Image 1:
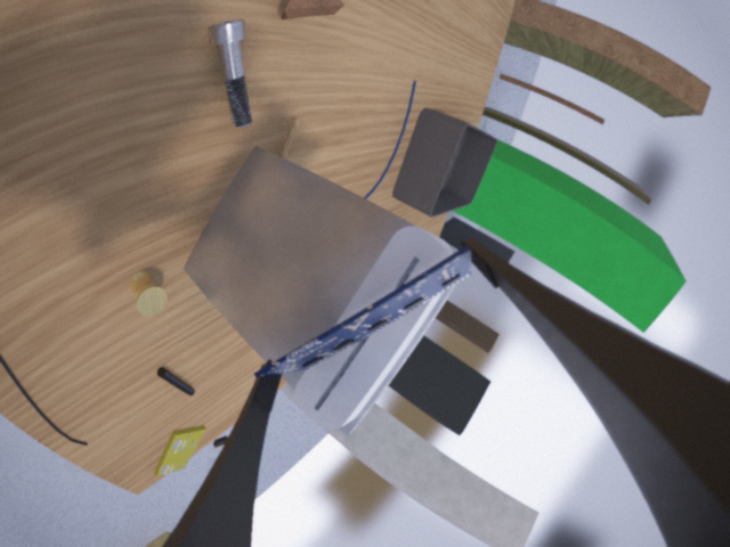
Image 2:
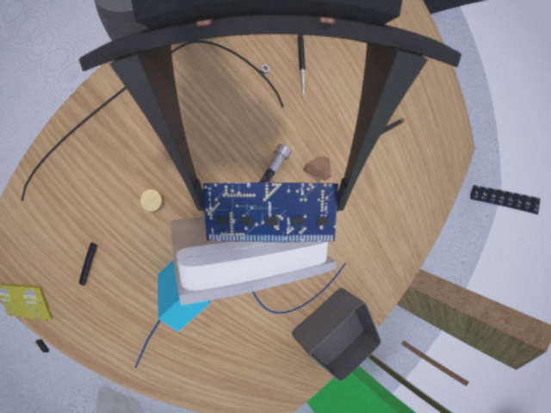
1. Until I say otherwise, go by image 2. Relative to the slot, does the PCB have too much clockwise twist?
Yes.
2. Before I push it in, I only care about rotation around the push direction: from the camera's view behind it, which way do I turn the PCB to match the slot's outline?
Counterclockwise
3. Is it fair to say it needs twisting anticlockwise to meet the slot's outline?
Yes
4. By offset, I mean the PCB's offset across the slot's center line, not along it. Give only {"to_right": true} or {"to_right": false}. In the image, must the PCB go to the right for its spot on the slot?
{"to_right": false}
